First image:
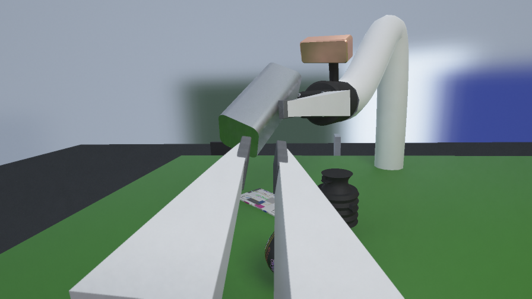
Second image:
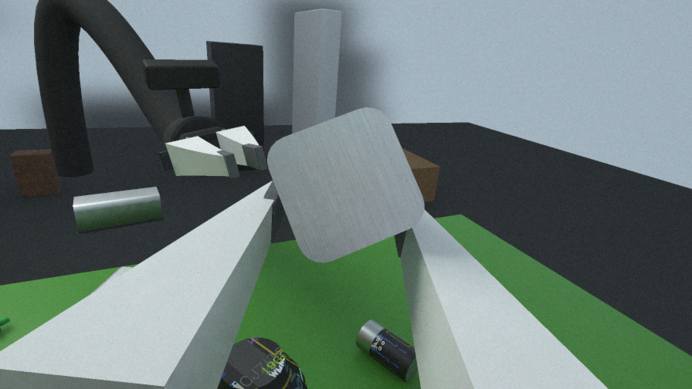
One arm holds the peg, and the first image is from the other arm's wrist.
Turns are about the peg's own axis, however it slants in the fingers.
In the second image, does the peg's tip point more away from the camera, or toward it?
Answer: away

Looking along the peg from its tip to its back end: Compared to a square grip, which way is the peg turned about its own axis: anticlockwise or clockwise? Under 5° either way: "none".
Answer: clockwise

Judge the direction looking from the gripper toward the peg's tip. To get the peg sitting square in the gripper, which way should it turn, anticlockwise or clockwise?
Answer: clockwise
